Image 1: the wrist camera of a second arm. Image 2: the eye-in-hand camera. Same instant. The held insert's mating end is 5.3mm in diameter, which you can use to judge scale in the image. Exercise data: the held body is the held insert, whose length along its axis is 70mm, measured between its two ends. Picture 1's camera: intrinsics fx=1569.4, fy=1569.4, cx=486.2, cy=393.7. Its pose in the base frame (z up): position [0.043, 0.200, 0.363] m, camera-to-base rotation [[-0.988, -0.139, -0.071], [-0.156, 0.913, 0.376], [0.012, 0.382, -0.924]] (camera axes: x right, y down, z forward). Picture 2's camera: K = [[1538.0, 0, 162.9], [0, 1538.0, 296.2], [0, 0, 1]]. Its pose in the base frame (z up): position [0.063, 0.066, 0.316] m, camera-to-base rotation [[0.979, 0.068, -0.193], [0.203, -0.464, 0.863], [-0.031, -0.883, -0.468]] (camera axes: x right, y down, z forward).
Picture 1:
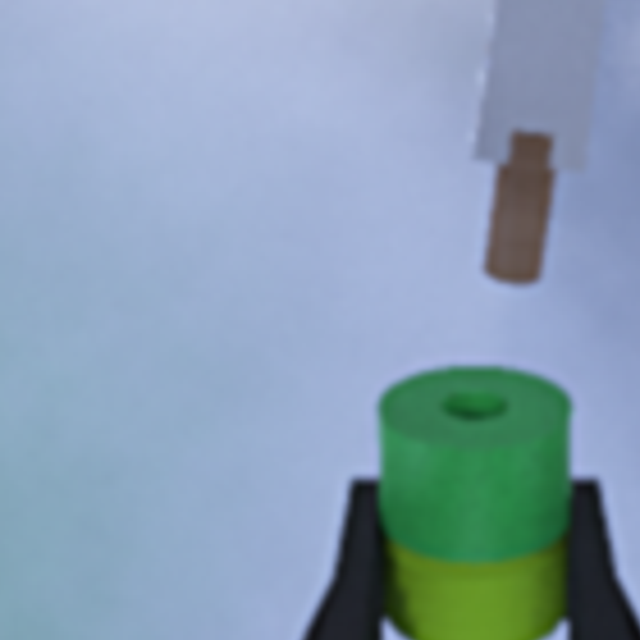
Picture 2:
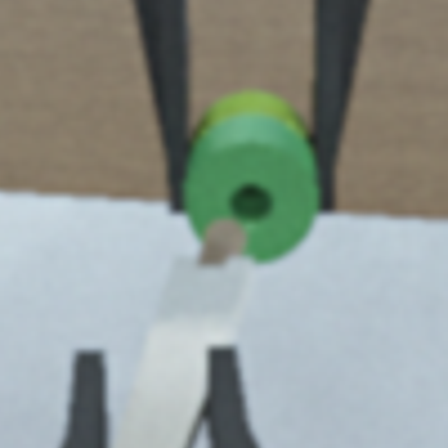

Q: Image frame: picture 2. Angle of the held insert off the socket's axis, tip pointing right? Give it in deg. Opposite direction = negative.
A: 7
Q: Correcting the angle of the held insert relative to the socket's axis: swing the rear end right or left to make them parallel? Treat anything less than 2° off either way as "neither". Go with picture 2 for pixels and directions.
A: right
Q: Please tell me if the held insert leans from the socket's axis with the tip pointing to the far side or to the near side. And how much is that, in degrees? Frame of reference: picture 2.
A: 0°
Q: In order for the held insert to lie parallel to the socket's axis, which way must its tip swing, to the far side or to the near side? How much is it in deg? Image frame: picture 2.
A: 0°
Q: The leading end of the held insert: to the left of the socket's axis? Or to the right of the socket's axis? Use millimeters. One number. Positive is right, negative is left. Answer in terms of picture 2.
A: -3.3
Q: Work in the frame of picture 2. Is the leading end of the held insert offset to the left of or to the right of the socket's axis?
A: left
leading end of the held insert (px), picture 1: (511, 274)
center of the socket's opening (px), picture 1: (475, 405)
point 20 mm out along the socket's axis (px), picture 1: (474, 200)
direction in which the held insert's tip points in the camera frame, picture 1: [-0.12, 0.90, 0.42]
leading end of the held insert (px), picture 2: (225, 237)
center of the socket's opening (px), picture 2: (251, 205)
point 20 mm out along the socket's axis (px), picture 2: (251, 264)
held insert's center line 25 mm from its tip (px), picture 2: (196, 321)
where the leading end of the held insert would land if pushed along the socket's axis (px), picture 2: (227, 199)
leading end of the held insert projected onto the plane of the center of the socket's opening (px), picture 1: (510, 408)
